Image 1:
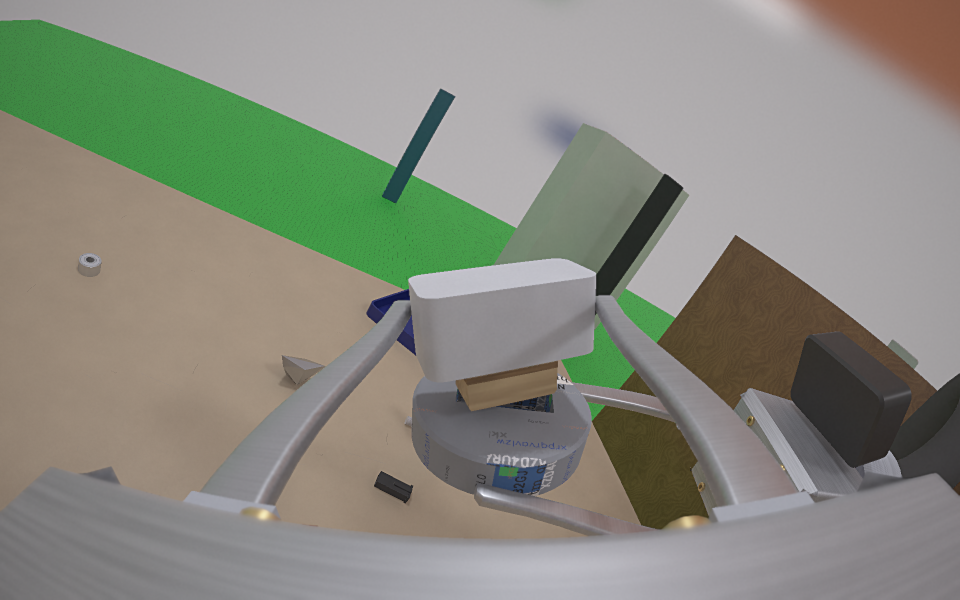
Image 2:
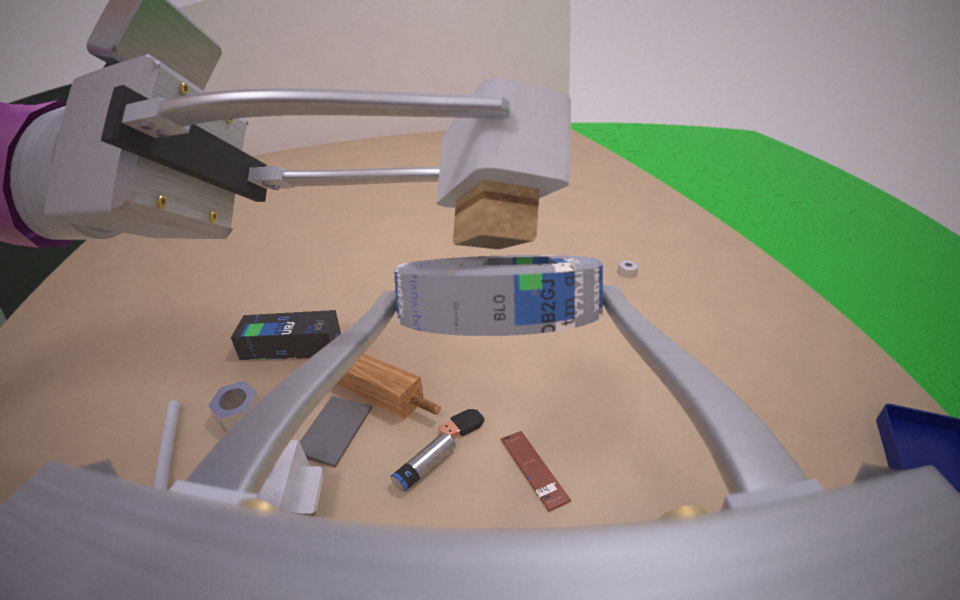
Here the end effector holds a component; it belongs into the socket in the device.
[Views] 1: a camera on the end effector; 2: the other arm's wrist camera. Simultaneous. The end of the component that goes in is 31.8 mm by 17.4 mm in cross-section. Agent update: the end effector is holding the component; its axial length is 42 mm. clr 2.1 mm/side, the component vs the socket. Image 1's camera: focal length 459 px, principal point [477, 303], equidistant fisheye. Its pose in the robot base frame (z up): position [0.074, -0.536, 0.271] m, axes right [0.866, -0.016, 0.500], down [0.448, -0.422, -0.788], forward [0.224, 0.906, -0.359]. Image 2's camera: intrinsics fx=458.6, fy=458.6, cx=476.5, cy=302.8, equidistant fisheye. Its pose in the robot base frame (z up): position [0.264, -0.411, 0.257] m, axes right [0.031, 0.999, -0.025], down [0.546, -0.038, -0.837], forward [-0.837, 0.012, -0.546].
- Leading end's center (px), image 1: [505, 391]
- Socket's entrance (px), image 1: [505, 390]
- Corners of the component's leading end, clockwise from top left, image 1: [458, 388], [535, 373], [554, 393], [471, 411]
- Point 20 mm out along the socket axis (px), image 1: [512, 344]
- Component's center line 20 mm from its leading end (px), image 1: [504, 339]
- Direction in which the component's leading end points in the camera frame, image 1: [0.05, 0.95, 0.32]
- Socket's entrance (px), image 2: [518, 260]
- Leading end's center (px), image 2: [490, 243]
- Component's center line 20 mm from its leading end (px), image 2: [495, 182]
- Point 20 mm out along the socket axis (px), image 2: [516, 197]
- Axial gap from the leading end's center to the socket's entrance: 5.8 mm
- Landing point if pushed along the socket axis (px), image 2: [491, 261]
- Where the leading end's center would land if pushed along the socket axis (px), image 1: [503, 404]

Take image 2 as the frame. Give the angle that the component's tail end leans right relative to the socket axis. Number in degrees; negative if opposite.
6

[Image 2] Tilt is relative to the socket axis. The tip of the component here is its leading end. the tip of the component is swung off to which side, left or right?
left

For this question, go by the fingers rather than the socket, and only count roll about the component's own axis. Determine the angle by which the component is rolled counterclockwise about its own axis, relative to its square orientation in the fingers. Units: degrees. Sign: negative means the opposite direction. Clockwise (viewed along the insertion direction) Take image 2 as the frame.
21

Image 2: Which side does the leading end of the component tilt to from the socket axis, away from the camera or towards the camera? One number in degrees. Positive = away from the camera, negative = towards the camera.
-9

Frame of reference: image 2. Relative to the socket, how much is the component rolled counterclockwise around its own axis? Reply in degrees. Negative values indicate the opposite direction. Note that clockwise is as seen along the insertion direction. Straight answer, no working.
21

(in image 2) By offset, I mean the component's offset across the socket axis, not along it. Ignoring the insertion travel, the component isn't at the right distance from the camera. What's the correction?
Bring it closer to the camera.

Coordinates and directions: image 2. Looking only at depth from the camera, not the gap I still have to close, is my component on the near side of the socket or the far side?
It's on the far side.

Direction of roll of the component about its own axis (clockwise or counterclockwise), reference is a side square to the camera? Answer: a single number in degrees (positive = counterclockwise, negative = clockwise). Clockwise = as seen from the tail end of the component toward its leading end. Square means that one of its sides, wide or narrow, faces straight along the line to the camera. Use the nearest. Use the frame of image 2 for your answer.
18

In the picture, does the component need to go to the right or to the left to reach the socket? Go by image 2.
It needs to go to the right.

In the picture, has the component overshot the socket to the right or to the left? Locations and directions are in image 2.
It has overshot to the left.
